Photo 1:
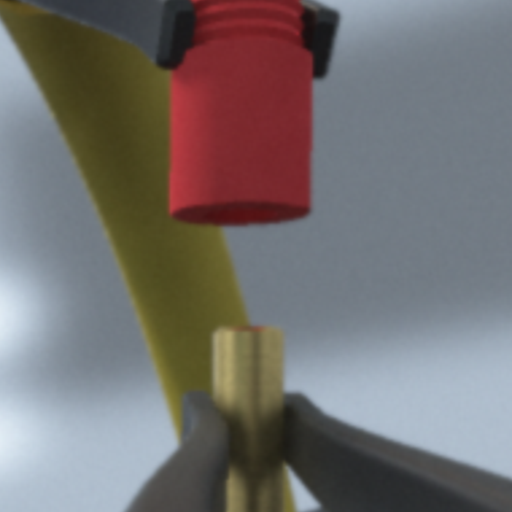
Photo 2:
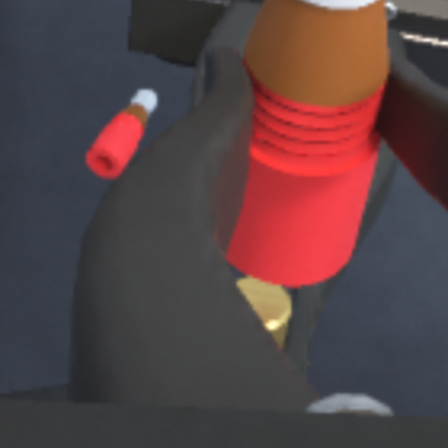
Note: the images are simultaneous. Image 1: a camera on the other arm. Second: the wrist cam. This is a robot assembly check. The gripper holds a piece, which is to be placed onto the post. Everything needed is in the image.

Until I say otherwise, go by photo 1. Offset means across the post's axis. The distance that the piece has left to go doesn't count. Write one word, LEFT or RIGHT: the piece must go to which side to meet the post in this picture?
RIGHT
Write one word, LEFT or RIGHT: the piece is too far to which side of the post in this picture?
LEFT
